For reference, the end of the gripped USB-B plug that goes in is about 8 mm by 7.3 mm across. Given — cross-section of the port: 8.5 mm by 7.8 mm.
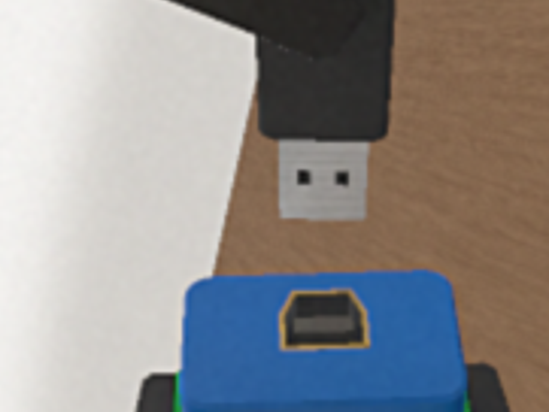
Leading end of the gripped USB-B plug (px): [323, 193]
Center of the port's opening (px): [323, 319]
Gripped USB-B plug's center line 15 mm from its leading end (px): [324, 73]
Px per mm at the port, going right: 9.2
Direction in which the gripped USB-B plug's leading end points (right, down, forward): [0.02, 0.71, 0.71]
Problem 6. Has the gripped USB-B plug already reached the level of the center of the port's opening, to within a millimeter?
No
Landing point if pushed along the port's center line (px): [323, 330]
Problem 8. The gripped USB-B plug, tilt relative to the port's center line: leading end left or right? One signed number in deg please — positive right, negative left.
-1
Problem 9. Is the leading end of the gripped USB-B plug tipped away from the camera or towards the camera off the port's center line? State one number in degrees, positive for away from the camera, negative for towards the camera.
4
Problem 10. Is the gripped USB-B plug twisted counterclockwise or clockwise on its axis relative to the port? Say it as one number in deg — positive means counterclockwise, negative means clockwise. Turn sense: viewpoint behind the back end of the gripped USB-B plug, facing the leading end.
-4
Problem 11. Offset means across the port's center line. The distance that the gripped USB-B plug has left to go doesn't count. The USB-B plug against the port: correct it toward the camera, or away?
away
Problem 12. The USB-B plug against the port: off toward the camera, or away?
toward the camera
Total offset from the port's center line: 1.7 mm
